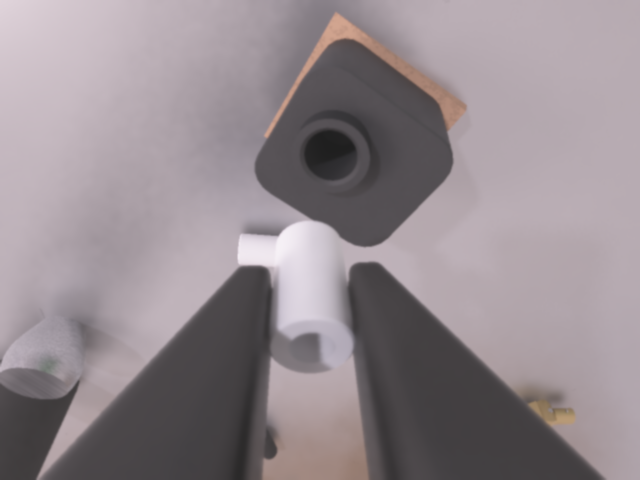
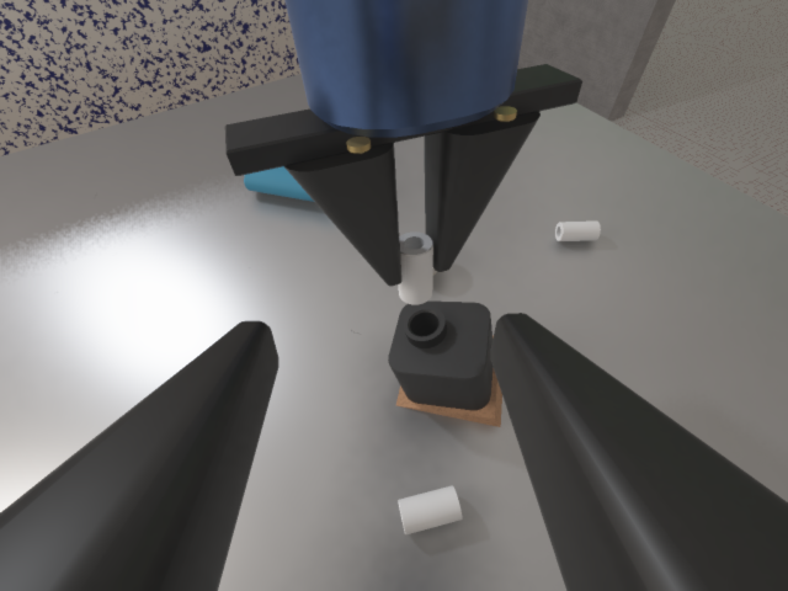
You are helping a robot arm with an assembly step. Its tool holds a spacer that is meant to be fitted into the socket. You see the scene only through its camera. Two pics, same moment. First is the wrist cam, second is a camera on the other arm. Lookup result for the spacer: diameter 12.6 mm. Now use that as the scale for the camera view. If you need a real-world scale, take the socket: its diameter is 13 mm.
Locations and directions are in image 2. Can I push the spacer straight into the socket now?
No. Swing the spacer's back end 11° left, pivoting on its leading end. Move the spacer 0.7 mm left and 5.9 mm away from the camera. Then slide it straight in.
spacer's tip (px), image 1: (309, 248)
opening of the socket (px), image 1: (330, 158)
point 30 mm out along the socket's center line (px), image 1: (306, 227)
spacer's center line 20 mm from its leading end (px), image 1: (311, 329)
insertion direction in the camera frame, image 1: [0.16, -0.58, 0.80]
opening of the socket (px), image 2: (423, 322)
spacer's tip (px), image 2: (415, 292)
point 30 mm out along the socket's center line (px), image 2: (409, 278)
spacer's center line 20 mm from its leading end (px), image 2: (414, 251)
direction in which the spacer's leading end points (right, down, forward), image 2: [0.06, 0.68, 0.73]
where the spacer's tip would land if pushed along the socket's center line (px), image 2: (428, 332)
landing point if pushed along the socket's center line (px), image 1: (329, 180)
